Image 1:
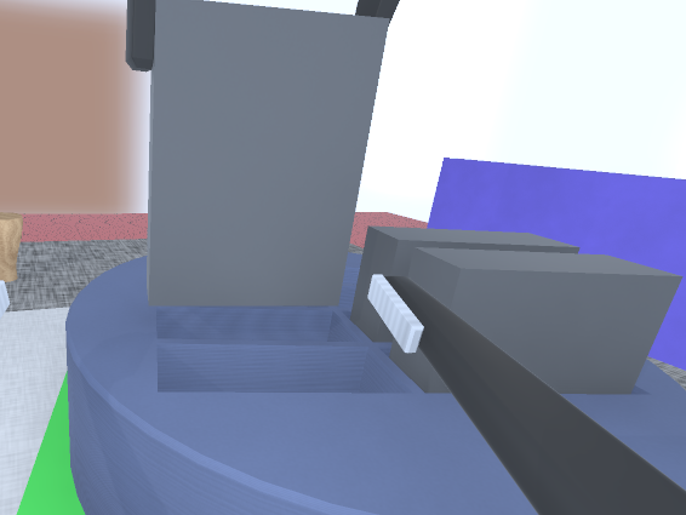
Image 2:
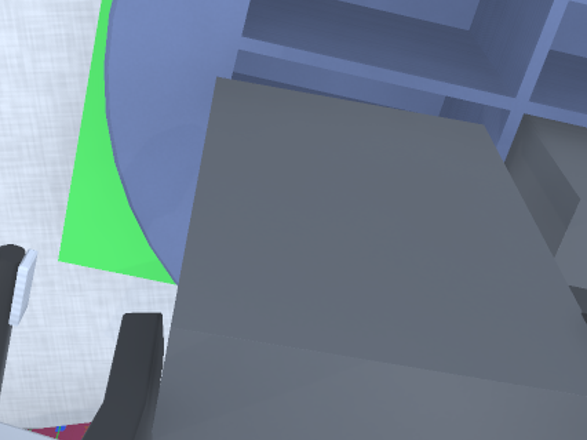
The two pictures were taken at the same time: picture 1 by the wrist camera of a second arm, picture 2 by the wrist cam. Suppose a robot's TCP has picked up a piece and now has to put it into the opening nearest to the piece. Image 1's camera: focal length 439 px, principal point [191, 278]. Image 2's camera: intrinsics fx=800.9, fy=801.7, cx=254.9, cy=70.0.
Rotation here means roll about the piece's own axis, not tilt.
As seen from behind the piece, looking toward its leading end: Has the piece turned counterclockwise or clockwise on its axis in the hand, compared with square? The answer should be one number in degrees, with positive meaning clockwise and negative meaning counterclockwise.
10
